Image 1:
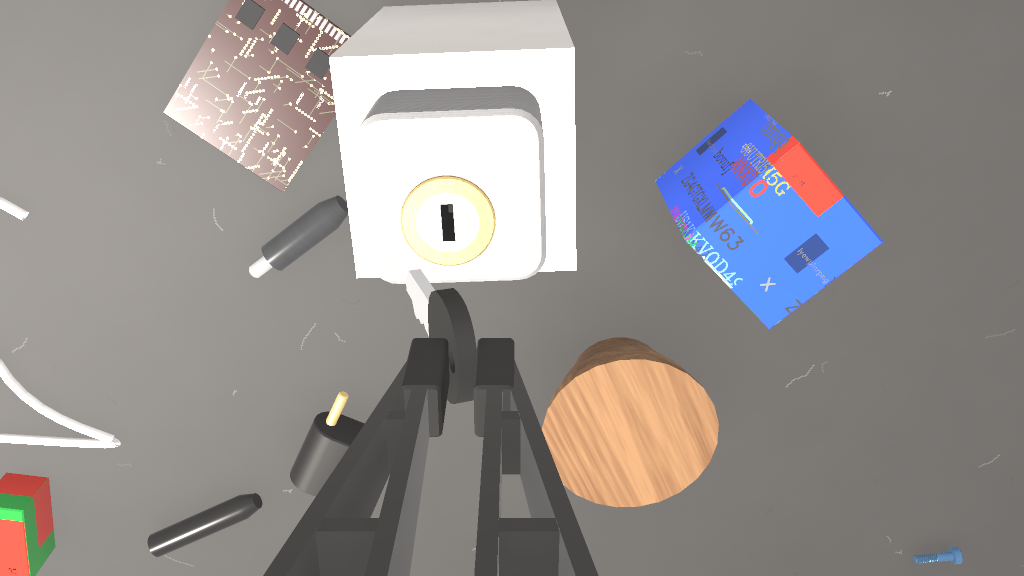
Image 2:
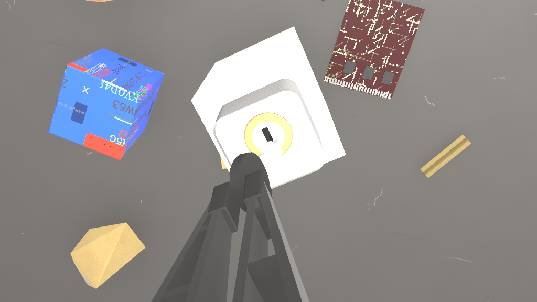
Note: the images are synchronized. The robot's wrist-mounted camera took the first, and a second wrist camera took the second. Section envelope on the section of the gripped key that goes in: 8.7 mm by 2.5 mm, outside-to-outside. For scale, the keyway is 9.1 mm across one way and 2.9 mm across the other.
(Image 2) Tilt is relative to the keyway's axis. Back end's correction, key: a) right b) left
a
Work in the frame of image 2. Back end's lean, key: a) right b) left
b
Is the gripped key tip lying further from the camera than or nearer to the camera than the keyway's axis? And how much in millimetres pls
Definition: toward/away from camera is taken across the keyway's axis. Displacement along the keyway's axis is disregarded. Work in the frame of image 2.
Nearer, 6.5 mm
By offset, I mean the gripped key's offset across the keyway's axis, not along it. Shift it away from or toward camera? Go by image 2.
Away
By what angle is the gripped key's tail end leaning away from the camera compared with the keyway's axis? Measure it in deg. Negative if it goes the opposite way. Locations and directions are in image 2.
9
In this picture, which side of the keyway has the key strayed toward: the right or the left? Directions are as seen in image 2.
It has strayed toward the right.
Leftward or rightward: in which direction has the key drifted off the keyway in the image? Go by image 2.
Rightward
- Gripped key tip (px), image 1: x=411, y=283
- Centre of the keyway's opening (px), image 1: x=447, y=222
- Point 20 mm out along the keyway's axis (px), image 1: x=441, y=255
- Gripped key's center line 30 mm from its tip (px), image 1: x=452, y=346
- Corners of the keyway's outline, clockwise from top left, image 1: x=440, y=204, x=452, y=203, x=455, y=240, x=443, y=241
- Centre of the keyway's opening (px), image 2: x=268, y=136
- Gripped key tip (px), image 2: x=277, y=142
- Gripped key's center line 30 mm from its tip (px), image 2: x=250, y=183
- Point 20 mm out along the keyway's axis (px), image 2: x=267, y=153
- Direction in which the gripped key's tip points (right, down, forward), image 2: [0.32, -0.48, 0.81]
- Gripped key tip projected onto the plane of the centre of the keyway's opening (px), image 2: x=277, y=123
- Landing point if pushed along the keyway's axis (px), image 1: x=422, y=240
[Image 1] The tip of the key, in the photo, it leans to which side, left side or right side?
left
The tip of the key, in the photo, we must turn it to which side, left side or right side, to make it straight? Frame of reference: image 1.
right
